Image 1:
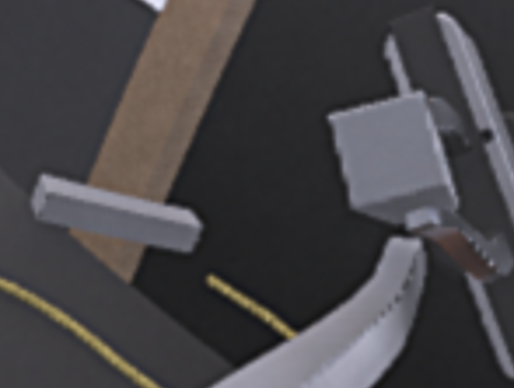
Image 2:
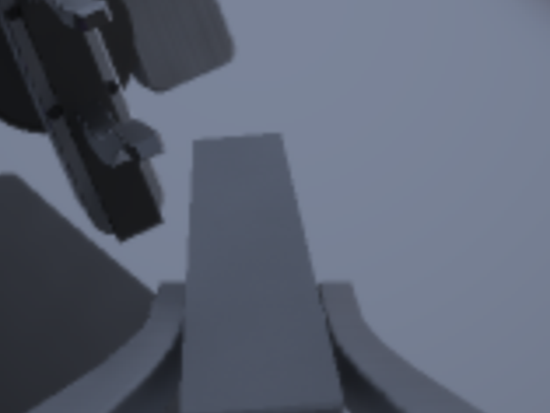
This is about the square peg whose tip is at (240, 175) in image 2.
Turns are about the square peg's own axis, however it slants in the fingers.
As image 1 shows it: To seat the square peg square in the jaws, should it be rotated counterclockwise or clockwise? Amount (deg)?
counterclockwise, 4°
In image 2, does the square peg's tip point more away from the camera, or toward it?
away
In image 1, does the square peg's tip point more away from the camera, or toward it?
toward
